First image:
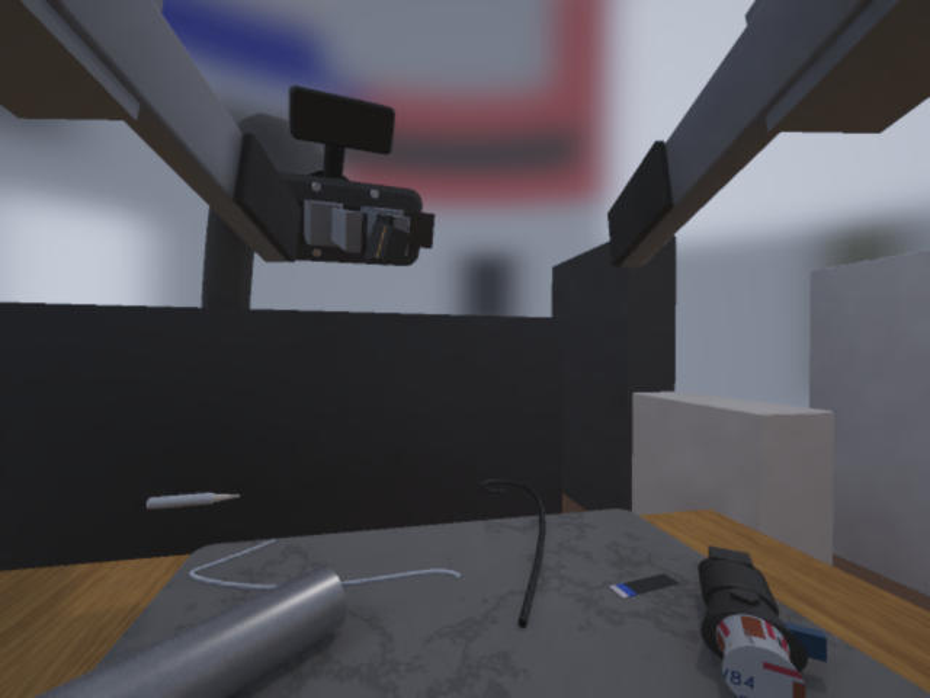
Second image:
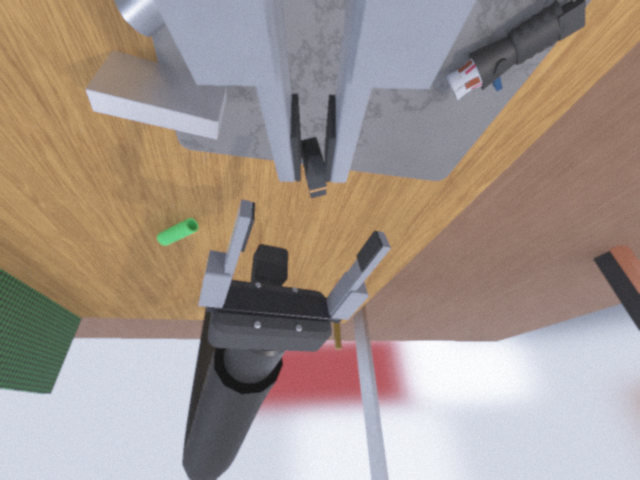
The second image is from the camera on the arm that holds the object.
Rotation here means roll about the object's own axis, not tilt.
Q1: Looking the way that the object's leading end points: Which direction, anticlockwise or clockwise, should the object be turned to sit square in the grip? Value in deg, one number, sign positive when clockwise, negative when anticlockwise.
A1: 14
